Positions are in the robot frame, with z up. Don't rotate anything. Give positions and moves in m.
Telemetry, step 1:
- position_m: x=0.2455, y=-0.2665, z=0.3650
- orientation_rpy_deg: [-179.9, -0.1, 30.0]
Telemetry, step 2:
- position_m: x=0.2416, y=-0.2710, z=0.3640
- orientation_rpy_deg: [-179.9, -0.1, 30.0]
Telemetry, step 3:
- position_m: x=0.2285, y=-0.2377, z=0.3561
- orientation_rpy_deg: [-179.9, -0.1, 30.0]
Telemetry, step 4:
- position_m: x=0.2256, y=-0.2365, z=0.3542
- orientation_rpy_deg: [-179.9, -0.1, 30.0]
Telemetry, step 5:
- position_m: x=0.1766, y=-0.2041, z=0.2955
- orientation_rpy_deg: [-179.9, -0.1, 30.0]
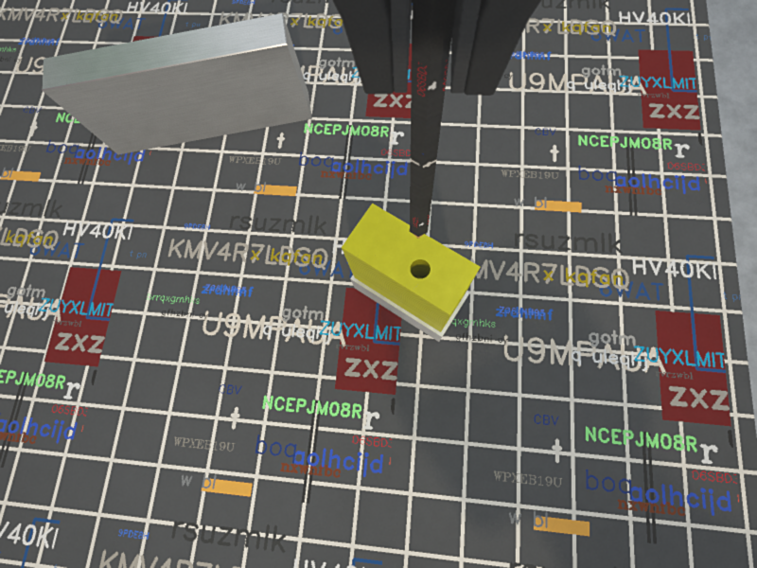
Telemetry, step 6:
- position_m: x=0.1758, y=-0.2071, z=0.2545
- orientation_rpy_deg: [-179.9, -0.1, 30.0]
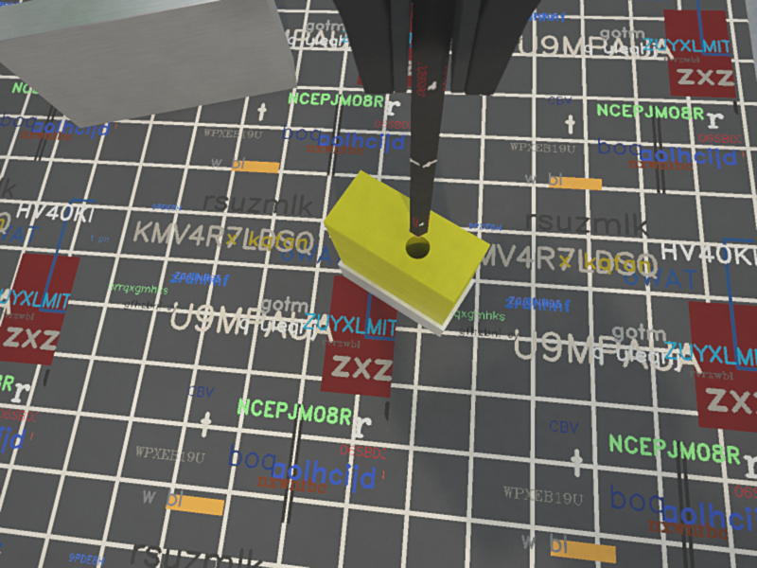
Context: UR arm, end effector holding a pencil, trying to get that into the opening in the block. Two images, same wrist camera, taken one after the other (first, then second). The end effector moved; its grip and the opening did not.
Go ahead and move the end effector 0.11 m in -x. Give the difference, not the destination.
x=-0.1100, y=0.0000, z=0.0000
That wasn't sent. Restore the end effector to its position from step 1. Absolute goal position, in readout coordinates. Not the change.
x=0.2455, y=-0.2665, z=0.3650
